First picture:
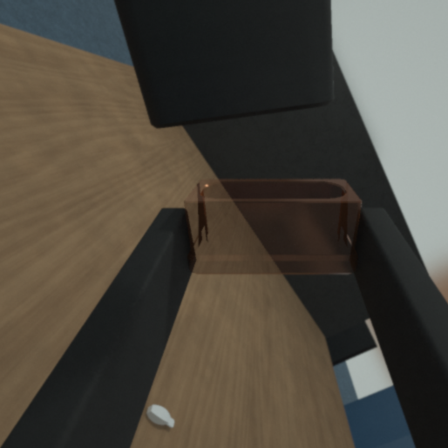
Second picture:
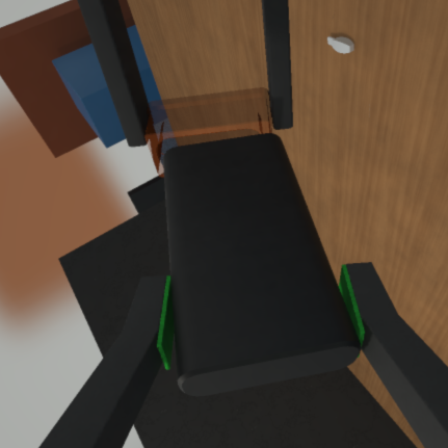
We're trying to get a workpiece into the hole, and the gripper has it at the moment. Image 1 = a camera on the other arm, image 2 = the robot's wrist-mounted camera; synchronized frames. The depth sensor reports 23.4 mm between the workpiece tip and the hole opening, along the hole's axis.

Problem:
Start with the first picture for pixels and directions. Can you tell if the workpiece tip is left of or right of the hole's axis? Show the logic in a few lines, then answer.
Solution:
Tip at [242, 115], hole at [272, 189]
Gap along the axis ≈ 23.4 mm
Pushed straight in, it lands at [246, 205]
Its miss has a component of 26.8 px left
Scale that way ≈ 3.3 px/mm
Offset = 26.8 / 3.3 = 8.1 mm
Answer: left
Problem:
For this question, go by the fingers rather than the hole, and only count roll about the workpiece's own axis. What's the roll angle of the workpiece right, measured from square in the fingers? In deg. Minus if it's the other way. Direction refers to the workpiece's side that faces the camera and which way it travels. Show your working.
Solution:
Across its tip, its midline runs from [160, 126] to [329, 103]
Square in the fingers, that would run from [160, 126] to [329, 103]
So it's rolled about 0°
Answer: 0
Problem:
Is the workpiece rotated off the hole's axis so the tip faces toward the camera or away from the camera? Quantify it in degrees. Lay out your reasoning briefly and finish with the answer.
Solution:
Tip at [242, 115]
20 mm back along its center line: [225, 15]
If it were straight, that would be at [237, 14]
The difference has a component of 0.4 px away from the camera
At about 1.1 px/mm, that's 0.4 / 1.1 = 0.4 mm
Its back end leans asin(0.4 / 20) = 1° that way, so its tip points toward the camera
Answer: toward, 1°
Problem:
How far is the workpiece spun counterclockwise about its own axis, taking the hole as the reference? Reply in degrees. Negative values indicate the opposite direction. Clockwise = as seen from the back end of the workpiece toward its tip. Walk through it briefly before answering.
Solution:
Across its tip, its midline runs from [160, 126] to [329, 103]
Matched to the hole, that would run from [158, 127] to [328, 103]
So it's rolled about 3° clockwise
Answer: -3
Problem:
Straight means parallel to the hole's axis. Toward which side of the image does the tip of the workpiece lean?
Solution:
Right
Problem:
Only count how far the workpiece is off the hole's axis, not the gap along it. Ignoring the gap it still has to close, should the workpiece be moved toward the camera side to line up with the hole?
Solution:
No
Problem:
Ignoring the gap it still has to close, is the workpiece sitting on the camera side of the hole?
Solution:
Yes
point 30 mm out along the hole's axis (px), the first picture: [272, 85]
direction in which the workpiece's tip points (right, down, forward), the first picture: [0.13, 0.89, 0.44]
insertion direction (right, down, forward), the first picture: [0.00, 0.89, 0.46]
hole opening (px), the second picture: [211, 150]
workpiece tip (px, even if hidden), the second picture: [223, 155]
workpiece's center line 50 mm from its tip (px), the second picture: [246, 259]
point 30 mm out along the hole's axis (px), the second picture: [210, 198]
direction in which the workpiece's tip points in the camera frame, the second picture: [-0.18, -0.75, 0.64]
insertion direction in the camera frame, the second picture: [-0.05, -0.76, 0.65]
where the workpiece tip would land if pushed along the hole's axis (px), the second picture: [223, 119]
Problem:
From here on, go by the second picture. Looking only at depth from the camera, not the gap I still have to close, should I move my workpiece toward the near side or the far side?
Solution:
Toward the far side.
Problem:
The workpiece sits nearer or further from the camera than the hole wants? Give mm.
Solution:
Nearer, 15.5 mm.
